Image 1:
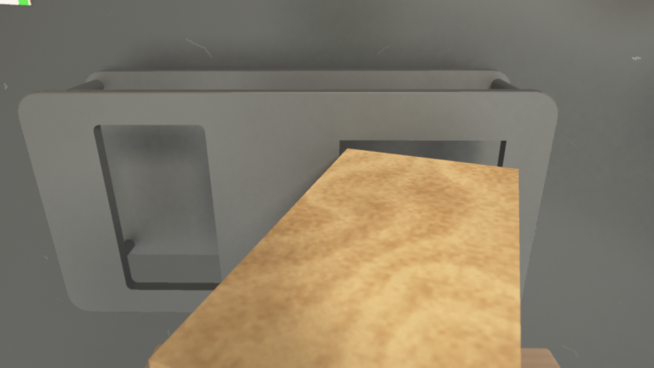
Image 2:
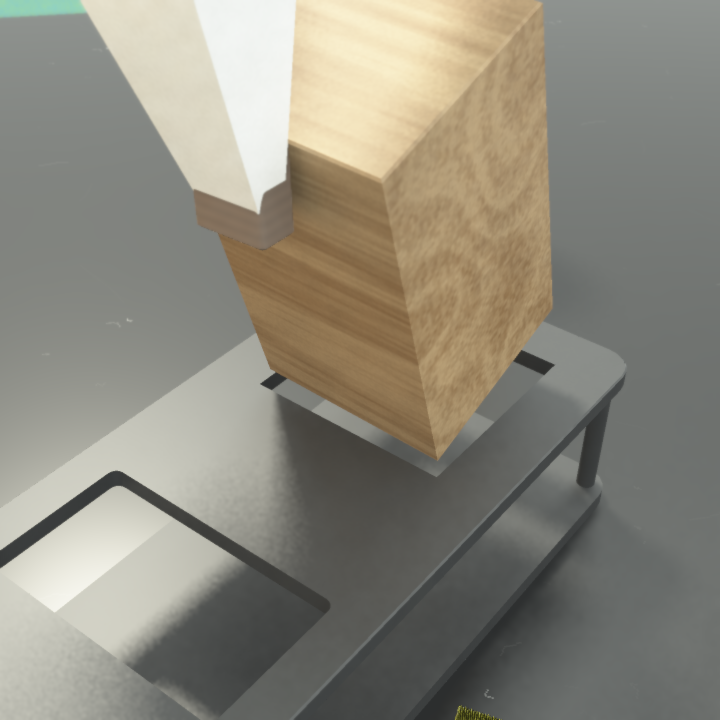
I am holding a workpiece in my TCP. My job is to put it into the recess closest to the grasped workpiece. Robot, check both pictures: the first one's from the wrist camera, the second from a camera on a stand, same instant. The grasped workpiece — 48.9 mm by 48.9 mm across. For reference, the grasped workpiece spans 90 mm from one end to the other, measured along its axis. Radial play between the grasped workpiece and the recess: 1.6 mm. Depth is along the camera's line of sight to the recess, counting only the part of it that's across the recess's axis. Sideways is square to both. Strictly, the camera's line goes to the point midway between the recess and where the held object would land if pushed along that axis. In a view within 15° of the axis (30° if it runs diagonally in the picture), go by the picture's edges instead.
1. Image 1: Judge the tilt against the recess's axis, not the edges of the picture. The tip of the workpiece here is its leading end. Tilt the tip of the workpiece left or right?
Left
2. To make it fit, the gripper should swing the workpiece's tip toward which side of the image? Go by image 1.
Left
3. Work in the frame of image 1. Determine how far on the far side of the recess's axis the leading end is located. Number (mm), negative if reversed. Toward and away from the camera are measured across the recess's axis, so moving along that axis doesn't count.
0
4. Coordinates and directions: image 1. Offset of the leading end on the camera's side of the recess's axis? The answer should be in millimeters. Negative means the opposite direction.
0
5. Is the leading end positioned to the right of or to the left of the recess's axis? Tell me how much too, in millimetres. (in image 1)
0 mm
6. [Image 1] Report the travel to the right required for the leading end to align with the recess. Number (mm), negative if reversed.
0
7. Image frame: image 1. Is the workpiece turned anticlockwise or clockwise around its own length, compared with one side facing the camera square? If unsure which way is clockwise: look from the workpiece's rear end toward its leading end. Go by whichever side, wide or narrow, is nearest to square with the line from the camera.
Anticlockwise
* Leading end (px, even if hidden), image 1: [421, 230]
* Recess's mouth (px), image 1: [416, 215]
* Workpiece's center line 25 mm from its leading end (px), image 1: [404, 276]
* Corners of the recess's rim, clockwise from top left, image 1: [339, 140], [506, 140], [484, 280], [338, 279]
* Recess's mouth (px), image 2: [409, 374]
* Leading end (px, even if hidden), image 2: [410, 340]
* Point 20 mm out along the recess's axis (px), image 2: [413, 307]
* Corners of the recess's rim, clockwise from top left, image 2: [259, 384], [387, 290], [555, 364], [436, 477]
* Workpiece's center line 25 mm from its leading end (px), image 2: [397, 274]
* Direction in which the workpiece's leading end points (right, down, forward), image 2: [0.15, 0.57, 0.81]
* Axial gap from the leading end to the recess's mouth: 11 mm
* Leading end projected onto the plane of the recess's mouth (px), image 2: [409, 374]
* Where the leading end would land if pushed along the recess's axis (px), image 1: [416, 214]
